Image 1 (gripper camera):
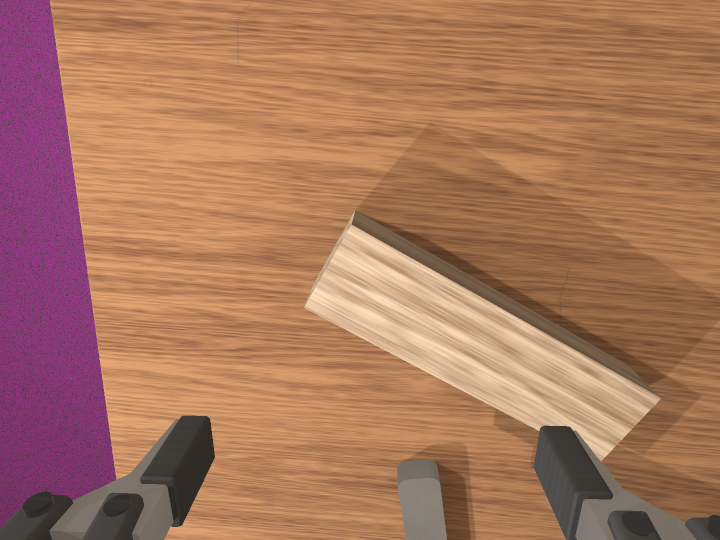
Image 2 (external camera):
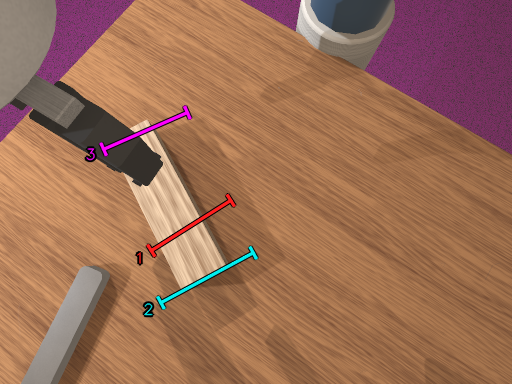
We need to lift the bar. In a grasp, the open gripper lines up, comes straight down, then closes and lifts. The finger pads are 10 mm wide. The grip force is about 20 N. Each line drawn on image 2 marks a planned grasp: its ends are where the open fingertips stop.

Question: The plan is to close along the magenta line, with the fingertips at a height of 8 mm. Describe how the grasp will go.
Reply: It's held firmly, and lifts cleanly.
